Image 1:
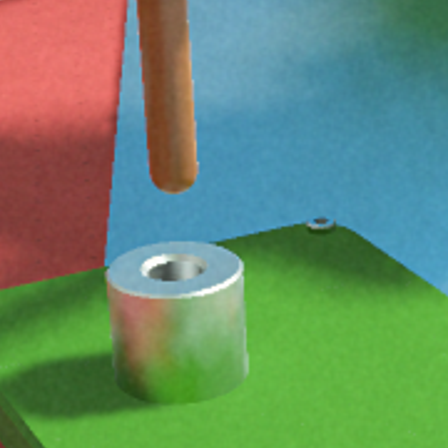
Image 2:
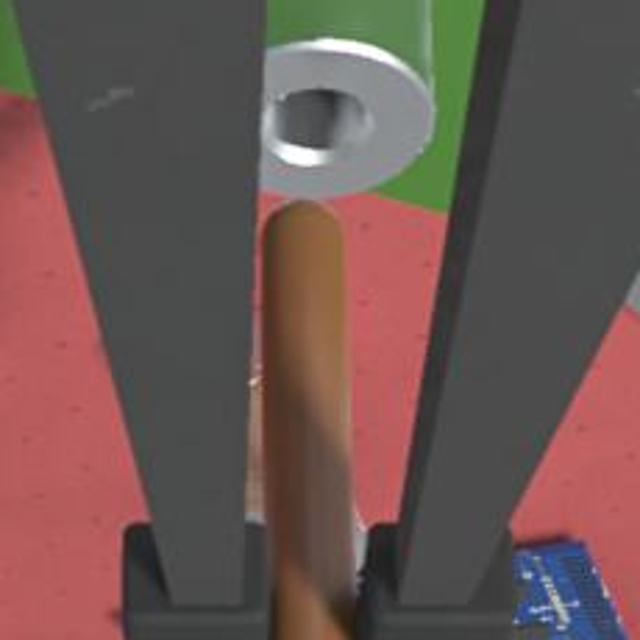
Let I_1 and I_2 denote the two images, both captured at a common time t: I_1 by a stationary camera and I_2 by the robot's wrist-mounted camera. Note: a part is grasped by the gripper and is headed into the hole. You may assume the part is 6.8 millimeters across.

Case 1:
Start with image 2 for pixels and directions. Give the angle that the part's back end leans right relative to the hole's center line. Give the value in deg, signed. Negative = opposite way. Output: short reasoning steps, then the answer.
Tip at (301, 207)
30 mm back along its center line: (308, 540)
If it were straight, that would be at (307, 538)
The difference has a component of 1.7 px right
At about 13.52 px/mm, that's 1.7 / 13.52 = 0.1 mm
Its back end leans asin(0.1 / 30) = 0° that way
So: 0
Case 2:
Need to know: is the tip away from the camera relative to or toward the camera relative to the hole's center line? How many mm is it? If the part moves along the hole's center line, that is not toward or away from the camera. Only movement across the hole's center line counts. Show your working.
Image 2: tip at (301, 207), hole at (316, 127)
Image 1: tip at (174, 192), hole at (174, 267)
Let g be the gap along the axis, d the offset away from image 2's camera, and s the offset to the right in image 2
s ≈ -1.4 mm
In image 2 it looks 6.1 mm out along the axis: 0.77 g + 0.64 d = 6.1
In image 1 it looks 10.6 mm out along the axis: 0.92 g - 0.3 d - 0.27 s = 10.6
Solving: g = 10.2 mm, d = -2.8 mm
So: Toward, 2.8 mm
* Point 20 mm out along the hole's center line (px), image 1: (165, 133)
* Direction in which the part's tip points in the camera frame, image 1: [0.04, 0.88, 0.47]
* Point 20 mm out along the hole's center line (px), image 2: (321, 330)
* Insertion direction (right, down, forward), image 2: [0.00, -0.92, 0.40]
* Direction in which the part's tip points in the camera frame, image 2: [0.00, -0.92, 0.39]
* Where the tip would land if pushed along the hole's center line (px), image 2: (299, 105)
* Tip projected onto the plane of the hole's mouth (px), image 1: (179, 258)
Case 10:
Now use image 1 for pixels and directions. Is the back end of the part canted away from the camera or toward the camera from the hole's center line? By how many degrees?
0°
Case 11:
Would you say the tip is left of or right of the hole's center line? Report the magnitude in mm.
Right, 0.8 mm
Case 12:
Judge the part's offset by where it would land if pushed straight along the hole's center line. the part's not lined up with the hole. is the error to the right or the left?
to the right
